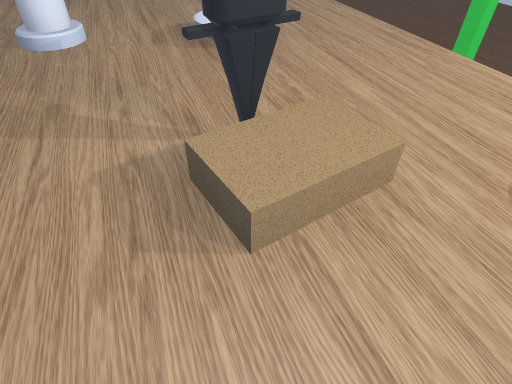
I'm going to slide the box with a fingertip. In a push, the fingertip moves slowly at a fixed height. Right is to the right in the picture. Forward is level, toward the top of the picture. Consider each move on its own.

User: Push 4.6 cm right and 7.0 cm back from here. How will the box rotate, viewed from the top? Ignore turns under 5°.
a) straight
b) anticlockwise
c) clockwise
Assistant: a

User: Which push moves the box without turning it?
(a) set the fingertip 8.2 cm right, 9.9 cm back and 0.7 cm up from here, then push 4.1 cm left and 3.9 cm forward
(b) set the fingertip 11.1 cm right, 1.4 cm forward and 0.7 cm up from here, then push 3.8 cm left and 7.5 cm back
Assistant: (a)

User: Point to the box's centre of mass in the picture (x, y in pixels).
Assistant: (293, 161)

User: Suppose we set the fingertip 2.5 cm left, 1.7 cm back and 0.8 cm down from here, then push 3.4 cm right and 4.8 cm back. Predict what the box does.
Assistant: It slides, and turns counterclockwise by about 20° (seen from above).

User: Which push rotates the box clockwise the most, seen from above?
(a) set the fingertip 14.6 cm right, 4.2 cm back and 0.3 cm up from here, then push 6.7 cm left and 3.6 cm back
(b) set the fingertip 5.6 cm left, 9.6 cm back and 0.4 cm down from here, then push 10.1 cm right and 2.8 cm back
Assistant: (a)

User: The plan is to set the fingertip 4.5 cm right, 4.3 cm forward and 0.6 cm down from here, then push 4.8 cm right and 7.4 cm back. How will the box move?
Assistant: It slides, and turns clockwise by about 30° (seen from above).
